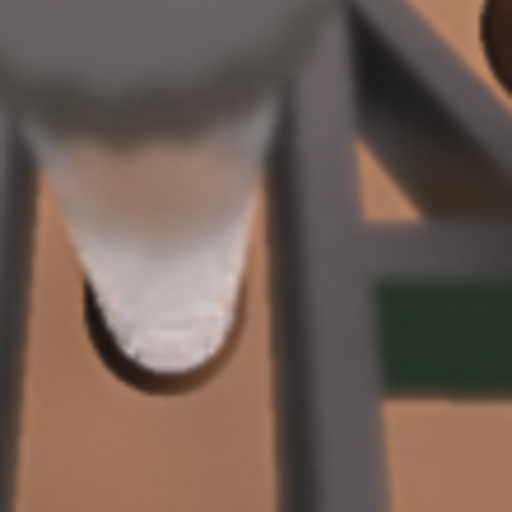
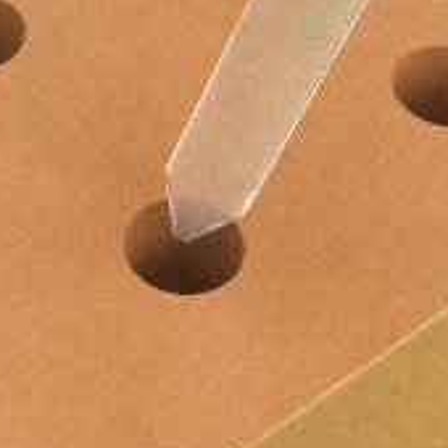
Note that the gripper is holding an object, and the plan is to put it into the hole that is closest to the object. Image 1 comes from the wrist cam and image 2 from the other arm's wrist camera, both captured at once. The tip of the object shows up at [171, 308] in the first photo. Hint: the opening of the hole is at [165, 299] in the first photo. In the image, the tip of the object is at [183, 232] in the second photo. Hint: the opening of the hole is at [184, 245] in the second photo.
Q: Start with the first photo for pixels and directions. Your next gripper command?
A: Swing the object's tail end 14° right and 3° down in the image, pivoting on its tip. Then slide it straight in.
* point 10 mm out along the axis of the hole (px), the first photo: [201, 292]
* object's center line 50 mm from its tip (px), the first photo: [159, 195]
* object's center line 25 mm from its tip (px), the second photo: [275, 60]
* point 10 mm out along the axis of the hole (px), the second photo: [191, 178]
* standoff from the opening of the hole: 1.3 mm
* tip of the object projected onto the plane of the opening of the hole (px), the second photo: [182, 240]
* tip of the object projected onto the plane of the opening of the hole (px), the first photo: [166, 309]
